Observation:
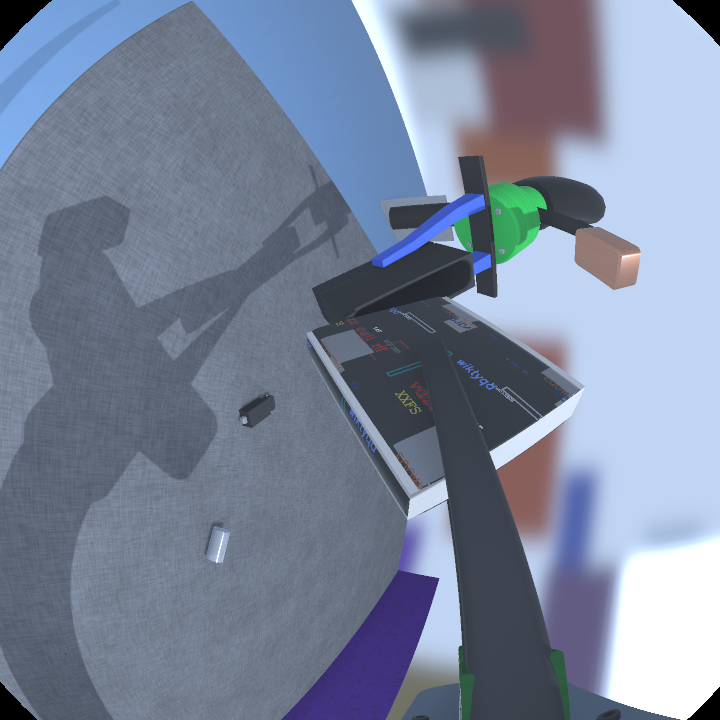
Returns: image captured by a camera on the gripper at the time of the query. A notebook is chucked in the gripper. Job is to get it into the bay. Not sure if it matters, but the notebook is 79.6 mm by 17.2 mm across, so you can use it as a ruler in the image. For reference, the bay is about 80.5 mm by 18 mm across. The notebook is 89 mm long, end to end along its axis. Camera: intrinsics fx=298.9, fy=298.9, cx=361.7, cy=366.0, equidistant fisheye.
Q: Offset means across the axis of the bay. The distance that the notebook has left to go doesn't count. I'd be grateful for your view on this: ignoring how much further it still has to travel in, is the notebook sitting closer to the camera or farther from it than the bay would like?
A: closer

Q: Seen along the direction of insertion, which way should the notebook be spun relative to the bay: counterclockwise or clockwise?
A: It should be spun counterclockwise.

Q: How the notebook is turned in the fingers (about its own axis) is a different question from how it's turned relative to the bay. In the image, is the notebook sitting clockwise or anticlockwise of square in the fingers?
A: clockwise

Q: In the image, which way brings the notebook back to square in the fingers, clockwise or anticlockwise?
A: anticlockwise

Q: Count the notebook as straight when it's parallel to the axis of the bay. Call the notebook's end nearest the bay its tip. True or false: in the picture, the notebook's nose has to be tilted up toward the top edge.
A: False

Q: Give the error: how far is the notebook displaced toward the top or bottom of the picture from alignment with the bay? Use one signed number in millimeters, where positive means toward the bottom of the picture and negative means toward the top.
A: +22 mm

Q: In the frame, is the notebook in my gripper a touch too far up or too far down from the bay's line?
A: down

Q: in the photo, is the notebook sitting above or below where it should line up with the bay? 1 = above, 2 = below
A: 2
